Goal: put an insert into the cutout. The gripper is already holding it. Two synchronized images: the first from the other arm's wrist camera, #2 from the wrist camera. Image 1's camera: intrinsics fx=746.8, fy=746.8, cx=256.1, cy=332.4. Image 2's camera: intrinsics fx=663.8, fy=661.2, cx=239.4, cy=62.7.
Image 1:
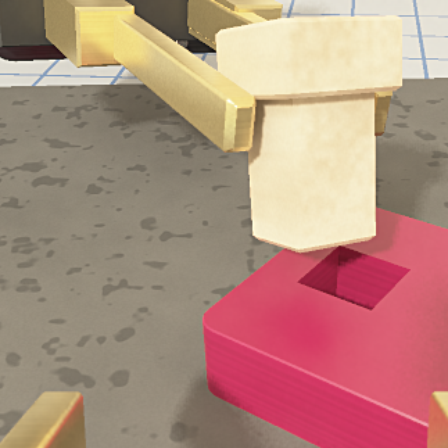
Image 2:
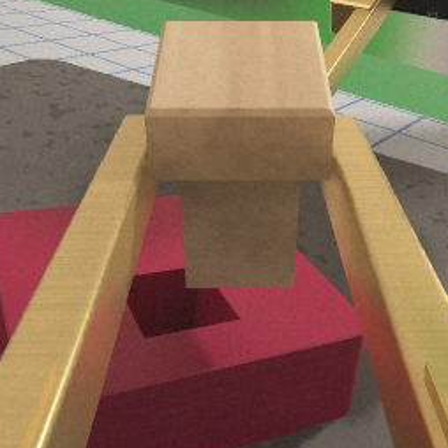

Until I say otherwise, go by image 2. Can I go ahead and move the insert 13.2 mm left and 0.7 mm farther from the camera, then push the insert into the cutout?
No. Tilt the insert's tail end 6.5 degrees right and 18.8 degrees farther from the camera, pivoting on its tip. Roll it 25.2 degrees counterclockwise, as seen from its tail end. Then make that move, and push it straight in.
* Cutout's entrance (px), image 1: (354, 275)
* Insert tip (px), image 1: (313, 240)
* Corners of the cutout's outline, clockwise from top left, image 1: (296, 282), (339, 245), (410, 269), (371, 310)
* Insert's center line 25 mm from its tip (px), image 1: (309, 139)
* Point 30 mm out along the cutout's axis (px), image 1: (362, 175)
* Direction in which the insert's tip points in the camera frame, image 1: [0.06, 0.94, 0.32]
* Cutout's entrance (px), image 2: (175, 298)
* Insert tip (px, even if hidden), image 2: (239, 250)
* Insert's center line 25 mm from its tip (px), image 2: (239, 168)
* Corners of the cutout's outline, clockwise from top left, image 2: (114, 278), (201, 265), (240, 319), (144, 338)
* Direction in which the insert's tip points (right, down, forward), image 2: [0.00, 0.84, 0.55]
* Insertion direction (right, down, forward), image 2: [-0.13, 0.96, 0.25]
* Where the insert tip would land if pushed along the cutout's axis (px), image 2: (231, 307)
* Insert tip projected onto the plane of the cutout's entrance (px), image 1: (311, 287)

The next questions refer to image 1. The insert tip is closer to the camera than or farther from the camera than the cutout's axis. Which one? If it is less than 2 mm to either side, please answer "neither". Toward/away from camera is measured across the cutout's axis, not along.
Closer
